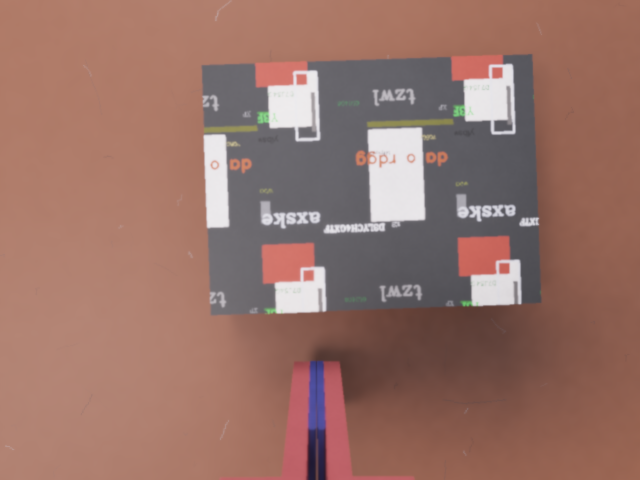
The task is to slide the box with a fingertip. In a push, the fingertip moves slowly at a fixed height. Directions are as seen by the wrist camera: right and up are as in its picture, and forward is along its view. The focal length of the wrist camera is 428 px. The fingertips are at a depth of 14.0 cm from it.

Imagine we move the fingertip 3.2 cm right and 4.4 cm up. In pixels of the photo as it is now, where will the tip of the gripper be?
(413, 253)

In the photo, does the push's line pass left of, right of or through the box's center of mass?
Right of it

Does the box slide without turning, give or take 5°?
No
